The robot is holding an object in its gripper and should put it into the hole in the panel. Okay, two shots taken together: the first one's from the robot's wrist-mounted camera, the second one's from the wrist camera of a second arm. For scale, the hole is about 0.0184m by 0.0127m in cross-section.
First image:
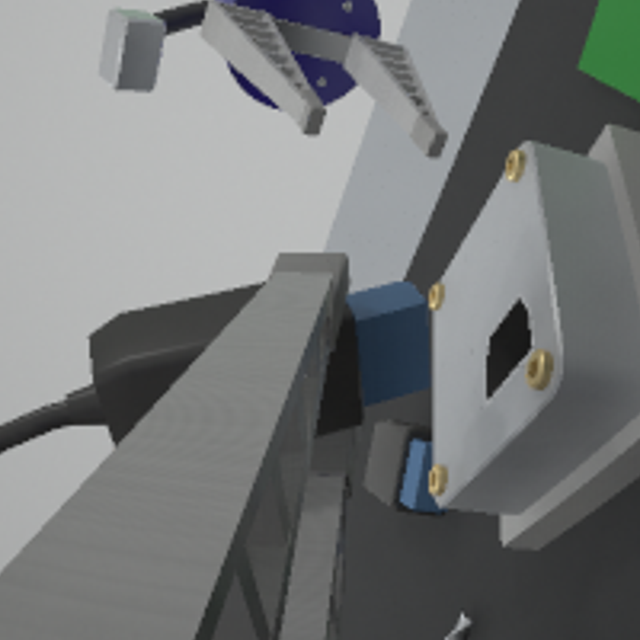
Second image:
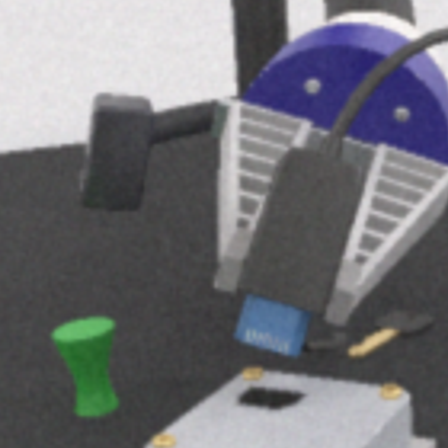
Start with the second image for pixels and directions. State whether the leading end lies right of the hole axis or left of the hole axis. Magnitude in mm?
0.8 mm right

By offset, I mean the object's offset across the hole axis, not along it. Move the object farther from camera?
Yes

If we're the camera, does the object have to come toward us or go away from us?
away from us

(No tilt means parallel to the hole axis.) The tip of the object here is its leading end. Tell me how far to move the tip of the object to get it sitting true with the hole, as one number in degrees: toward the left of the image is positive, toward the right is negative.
-22°

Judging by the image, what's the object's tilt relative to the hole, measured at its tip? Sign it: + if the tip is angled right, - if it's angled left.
-22°

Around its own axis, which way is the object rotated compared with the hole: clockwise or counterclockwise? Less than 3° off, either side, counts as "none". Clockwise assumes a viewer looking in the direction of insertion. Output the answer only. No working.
counterclockwise

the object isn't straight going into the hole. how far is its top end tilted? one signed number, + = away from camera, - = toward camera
+14°
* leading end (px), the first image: [415, 327]
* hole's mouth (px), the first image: [506, 346]
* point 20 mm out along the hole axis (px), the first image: [399, 325]
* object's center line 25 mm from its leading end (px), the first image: [276, 363]
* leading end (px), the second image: [266, 346]
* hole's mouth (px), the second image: [268, 398]
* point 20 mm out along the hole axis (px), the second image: [262, 332]
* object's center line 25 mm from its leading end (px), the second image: [294, 259]
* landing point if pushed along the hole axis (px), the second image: [271, 401]
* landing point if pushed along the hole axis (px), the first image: [501, 344]

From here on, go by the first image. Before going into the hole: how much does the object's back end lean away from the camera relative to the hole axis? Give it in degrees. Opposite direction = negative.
-5

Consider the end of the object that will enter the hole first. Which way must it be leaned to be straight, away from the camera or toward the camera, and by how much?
Toward the camera, 5°
